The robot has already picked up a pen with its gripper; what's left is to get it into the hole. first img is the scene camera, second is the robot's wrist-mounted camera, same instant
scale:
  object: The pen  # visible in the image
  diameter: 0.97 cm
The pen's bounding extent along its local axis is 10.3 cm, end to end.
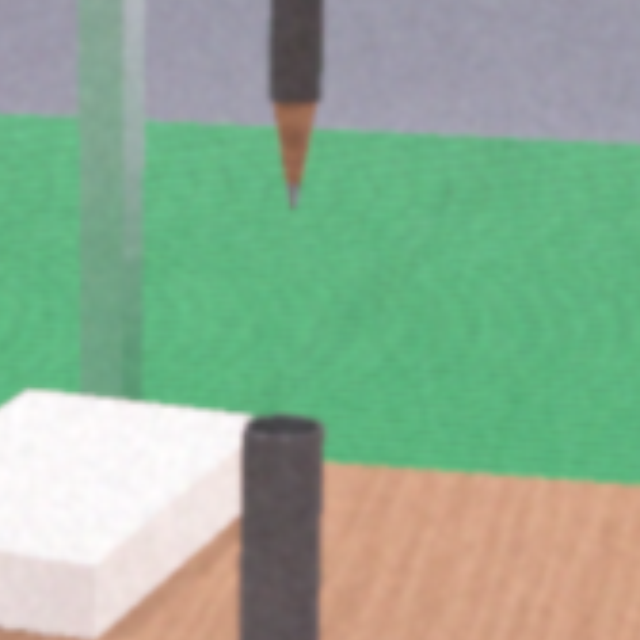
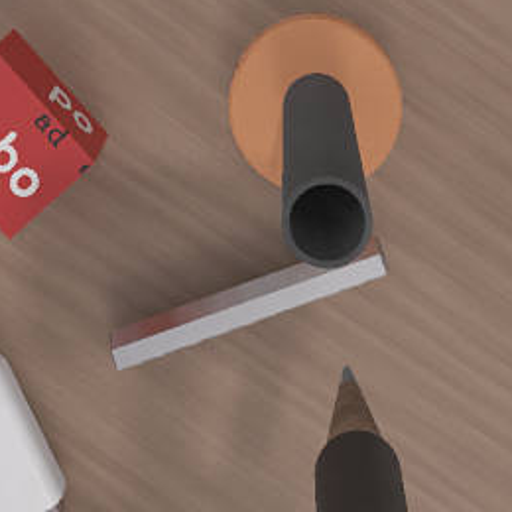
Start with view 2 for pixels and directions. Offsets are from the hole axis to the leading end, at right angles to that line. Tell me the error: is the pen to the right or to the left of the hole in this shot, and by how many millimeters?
To the right, 0.8 millimeters
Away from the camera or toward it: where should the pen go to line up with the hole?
Toward it
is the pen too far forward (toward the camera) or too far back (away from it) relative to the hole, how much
too far back, 1.5 mm
